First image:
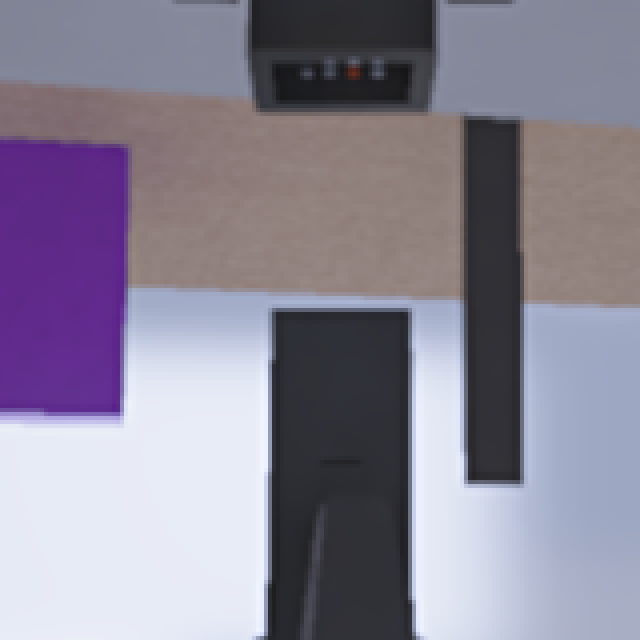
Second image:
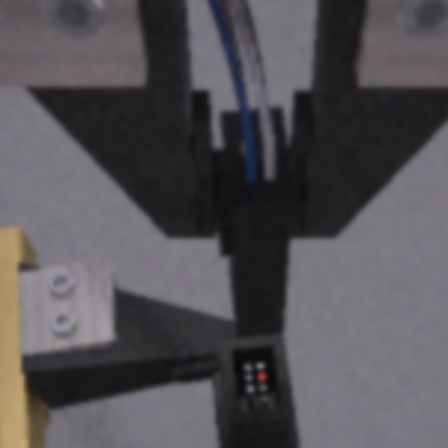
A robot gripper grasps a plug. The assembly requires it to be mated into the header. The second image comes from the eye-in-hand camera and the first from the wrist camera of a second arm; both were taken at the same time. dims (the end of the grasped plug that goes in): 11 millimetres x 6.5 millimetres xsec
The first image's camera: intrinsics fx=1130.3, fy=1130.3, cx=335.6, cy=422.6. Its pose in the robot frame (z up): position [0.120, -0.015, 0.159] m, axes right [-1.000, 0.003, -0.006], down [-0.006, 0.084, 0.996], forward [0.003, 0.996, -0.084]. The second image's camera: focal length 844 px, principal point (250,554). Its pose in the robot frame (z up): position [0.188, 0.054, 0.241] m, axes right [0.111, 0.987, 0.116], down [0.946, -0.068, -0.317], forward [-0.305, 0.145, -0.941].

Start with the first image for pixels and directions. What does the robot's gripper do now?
It's lined up and straight, so push it straight in.
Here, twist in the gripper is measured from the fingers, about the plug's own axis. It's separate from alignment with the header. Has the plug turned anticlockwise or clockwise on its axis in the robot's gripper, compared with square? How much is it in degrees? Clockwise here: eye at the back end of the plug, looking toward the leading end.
Anticlockwise, 6°
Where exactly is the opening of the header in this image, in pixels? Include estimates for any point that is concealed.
(342,83)
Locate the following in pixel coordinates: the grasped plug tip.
(341,318)
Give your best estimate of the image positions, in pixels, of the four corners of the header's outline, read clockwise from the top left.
(270,62), (414,62), (408,104), (275,103)
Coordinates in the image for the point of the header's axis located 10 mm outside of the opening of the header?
(341,196)
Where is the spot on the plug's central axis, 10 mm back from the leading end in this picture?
(340,441)
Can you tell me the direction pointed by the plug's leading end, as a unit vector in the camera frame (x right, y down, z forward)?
[0.01, -0.98, 0.20]
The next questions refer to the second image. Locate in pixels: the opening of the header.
(256,378)
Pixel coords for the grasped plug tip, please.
(255,302)
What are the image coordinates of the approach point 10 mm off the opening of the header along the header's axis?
(256,344)
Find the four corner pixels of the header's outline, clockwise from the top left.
(230,348), (273,344), (282,408), (238,412)
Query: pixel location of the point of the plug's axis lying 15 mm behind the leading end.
(256,229)
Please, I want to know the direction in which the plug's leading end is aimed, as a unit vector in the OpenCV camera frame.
[0.00, 0.31, 0.95]
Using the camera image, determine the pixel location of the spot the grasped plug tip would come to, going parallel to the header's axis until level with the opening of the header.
(254,378)
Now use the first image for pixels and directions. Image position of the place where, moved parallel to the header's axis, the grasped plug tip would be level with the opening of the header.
(342,82)
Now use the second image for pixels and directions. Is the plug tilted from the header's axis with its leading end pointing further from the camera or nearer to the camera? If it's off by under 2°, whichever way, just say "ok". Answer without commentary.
ok
